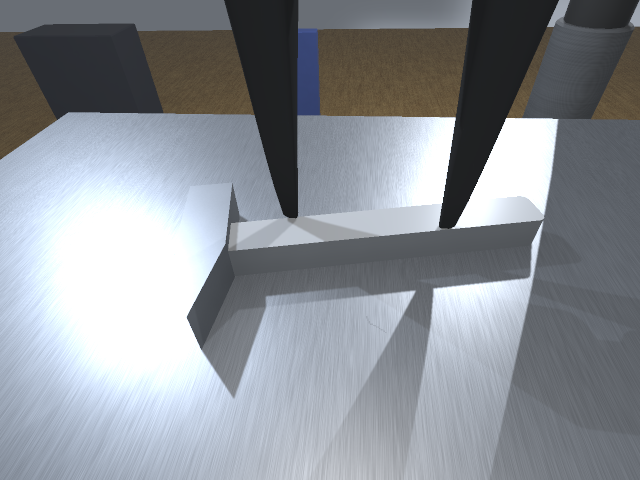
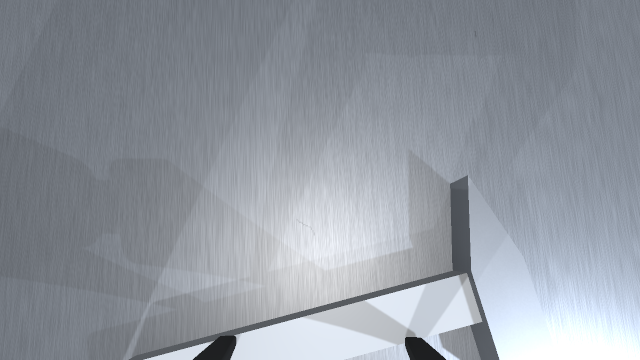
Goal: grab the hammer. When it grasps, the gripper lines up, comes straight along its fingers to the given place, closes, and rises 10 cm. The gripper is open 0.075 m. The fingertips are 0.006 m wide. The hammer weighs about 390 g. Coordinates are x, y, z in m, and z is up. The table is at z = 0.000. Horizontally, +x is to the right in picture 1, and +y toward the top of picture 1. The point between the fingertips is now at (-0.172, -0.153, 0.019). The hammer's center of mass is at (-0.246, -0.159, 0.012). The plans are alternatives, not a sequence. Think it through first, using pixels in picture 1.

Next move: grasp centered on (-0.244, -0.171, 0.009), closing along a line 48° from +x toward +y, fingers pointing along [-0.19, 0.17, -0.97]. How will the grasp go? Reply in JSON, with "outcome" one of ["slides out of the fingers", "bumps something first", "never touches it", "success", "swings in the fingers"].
Open fingertips: (163, 306) and (280, 225)
Their height above the table: 0.009 m
Way in: clear.
The fingers overlap it by 0.016 m from their tips.
They meet a corner or a slope.
That's too steep for friction to hold.
Answer: {"outcome": "slides out of the fingers"}

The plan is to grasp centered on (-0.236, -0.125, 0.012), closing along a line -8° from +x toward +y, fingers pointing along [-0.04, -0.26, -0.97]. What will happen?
Open fingertips: (197, 200) and (316, 207)
Their height above the table: 0.012 m
Way in: clear.
The fingers overlap it by 0.013 m from their tips.
They only catch its edge, so the first finger pushes it aside.
Answer: A finger catches its edge, and pushes it aside.
